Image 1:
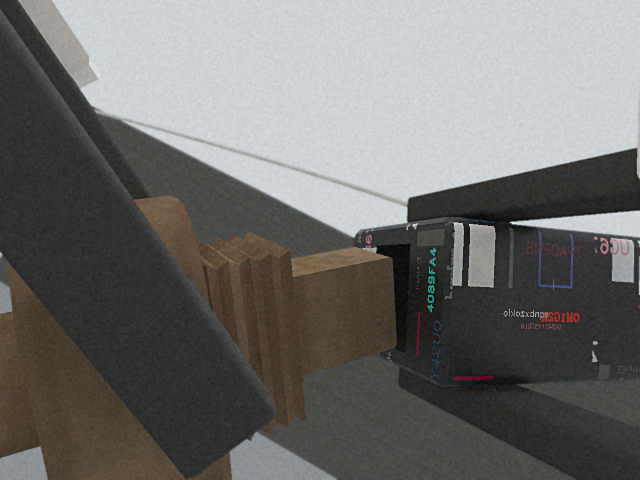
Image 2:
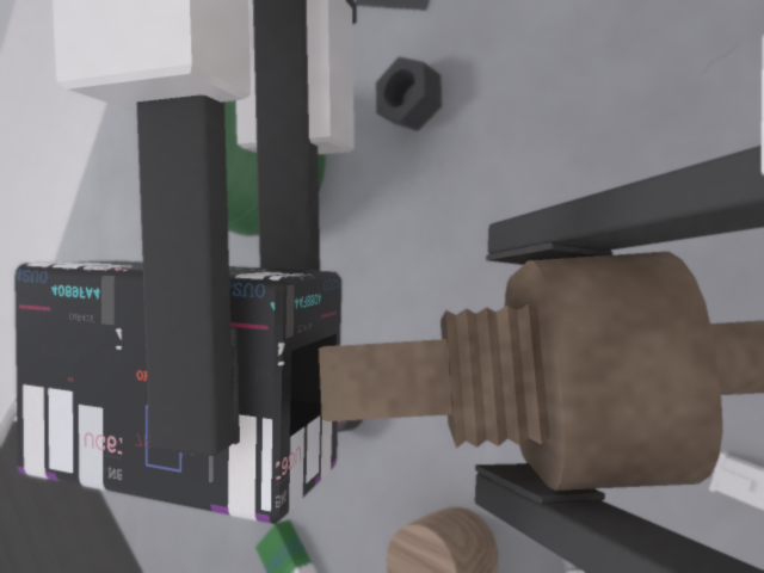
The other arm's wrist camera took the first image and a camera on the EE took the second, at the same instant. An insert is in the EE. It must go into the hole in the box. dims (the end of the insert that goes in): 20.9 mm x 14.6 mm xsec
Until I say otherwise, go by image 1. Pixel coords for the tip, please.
(377, 294)
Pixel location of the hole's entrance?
(389, 294)
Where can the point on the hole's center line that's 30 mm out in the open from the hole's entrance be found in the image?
(264, 289)
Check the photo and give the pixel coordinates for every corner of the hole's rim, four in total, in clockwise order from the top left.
(376, 245), (410, 243), (405, 353), (371, 339)
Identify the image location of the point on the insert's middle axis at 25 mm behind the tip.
(277, 318)
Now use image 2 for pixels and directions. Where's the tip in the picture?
(329, 381)
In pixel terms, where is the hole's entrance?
(315, 380)
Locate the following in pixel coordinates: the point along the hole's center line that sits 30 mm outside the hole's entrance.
(451, 396)
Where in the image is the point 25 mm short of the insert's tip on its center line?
(444, 374)
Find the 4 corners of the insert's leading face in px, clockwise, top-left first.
(318, 348), (334, 349), (337, 409), (322, 419)
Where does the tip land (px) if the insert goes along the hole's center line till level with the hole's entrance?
(315, 379)
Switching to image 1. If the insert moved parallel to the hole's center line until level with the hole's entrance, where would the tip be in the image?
(390, 295)
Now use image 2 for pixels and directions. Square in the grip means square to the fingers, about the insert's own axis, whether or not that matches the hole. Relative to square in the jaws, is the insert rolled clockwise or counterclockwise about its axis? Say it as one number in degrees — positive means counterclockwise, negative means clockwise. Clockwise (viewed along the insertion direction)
-2
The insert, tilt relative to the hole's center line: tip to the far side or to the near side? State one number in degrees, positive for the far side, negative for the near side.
-11
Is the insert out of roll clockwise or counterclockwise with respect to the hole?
clockwise
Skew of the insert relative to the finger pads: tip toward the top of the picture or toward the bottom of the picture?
down
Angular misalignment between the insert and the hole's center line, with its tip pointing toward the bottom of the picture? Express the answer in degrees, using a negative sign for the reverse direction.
10
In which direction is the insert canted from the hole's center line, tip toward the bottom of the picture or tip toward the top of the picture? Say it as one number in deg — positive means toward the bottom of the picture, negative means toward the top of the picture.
10
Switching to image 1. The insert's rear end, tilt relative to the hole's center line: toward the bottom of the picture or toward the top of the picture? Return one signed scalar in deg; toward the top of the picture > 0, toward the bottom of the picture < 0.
-14
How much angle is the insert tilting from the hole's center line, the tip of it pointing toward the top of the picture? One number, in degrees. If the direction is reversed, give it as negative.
14
